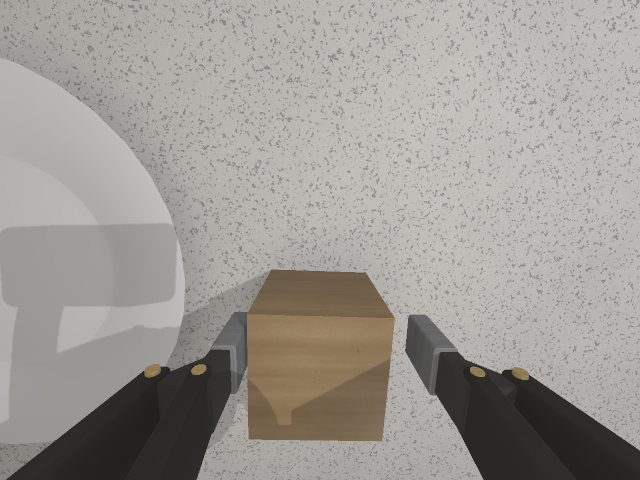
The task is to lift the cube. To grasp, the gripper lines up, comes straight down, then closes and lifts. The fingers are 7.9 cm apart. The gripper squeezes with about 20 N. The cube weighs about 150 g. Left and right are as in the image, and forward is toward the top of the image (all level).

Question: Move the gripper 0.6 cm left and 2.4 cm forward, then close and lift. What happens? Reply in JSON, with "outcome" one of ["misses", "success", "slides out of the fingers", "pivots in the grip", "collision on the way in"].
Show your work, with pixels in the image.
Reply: Open fingertips: (239, 287) and (397, 290)
Their height above the table: 4.3 cm
Way in: clear.
The fingers overlap it by 2.0 cm from their tips.
Width at the pads: 6.2 cm
Once gripped, the pads press on it head-on.
Weight: about 150 g
Center of mass: (317, 341), 3.1 cm horizontally from the middle of where it's gripped
The pads can hold that.
Answer: {"outcome": "success"}
